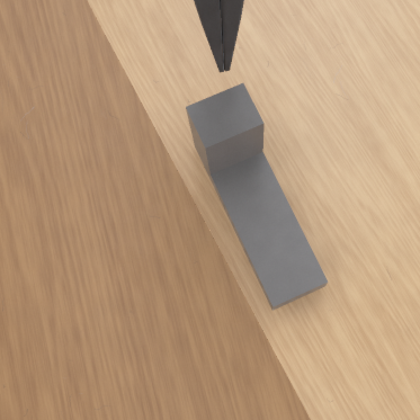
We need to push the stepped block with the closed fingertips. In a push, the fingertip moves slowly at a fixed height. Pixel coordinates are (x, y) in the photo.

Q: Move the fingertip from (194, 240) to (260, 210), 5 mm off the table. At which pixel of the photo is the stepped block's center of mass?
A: (246, 180)

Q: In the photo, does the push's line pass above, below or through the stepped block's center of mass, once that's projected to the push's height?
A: Below it

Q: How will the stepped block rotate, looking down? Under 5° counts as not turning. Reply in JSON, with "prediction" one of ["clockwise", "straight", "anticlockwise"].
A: {"prediction": "anticlockwise"}
